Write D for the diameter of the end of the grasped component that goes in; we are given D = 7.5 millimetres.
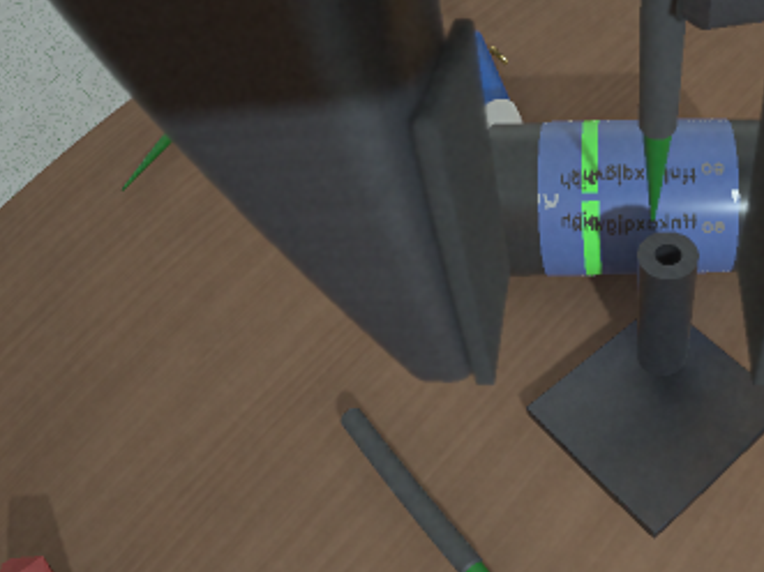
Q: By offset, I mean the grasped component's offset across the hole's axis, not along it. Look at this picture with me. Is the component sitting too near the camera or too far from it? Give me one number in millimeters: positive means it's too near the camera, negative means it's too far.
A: -2.5 mm
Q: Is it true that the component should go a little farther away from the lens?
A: No
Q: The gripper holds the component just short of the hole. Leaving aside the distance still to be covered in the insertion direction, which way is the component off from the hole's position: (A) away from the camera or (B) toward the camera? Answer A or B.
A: A
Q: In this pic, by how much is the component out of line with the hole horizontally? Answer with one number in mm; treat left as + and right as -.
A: +4.9 mm
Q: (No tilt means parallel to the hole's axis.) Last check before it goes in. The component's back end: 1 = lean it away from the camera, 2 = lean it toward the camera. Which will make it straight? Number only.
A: 1
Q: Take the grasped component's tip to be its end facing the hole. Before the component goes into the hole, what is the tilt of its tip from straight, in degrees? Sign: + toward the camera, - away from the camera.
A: -12°
